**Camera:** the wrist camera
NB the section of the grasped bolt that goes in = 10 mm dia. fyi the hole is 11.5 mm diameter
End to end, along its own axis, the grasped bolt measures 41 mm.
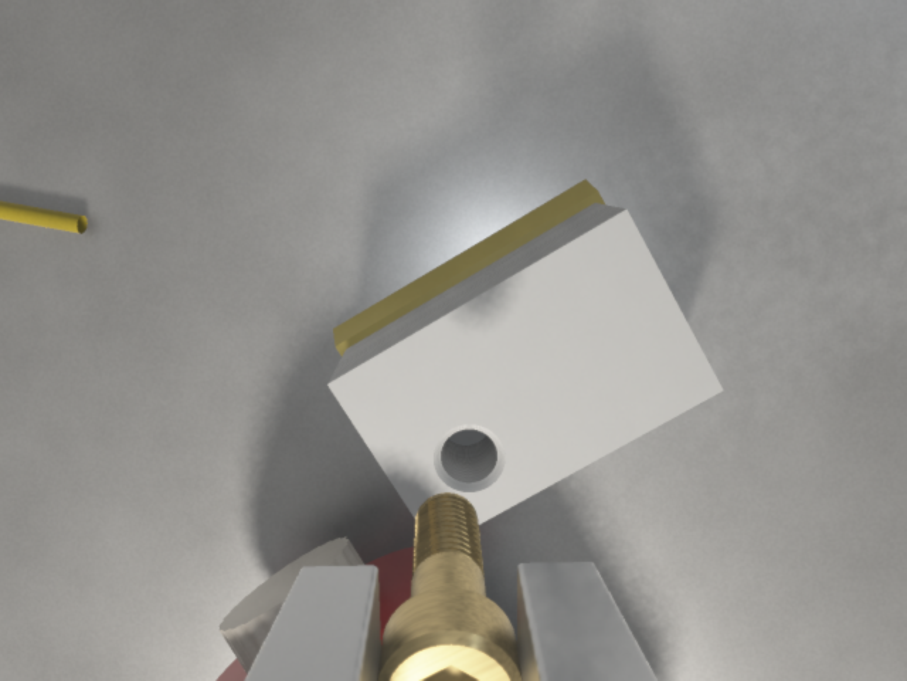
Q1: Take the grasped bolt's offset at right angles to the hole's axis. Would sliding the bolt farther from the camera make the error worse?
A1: No
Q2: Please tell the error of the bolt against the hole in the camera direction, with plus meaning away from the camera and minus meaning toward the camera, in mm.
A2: -2.6 mm
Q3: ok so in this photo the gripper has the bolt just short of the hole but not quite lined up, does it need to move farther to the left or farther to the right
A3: farther to the right
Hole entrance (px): [469, 458]
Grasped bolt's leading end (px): [447, 520]
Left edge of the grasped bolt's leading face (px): [416, 521]
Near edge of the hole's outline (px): [467, 431]
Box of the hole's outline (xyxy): [440, 431, 497, 485]
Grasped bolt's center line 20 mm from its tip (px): [448, 589]
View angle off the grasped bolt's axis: 26°
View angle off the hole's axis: 22°
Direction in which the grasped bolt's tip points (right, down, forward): [-0.01, -0.21, 0.98]
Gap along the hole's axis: 31.5 mm
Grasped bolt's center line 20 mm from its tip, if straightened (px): [448, 589]
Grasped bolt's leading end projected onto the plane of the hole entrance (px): [446, 447]
